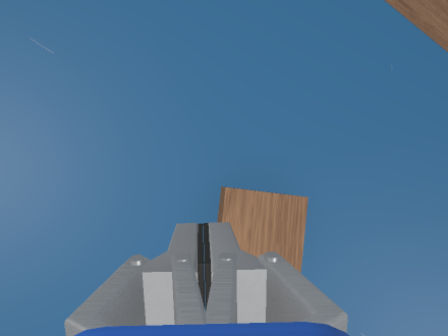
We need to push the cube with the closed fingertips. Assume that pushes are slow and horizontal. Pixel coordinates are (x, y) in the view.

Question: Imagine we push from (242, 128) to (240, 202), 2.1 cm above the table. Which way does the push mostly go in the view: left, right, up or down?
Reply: down

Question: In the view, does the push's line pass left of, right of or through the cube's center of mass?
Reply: Left of it

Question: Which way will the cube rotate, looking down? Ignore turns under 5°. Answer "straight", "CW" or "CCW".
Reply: CCW
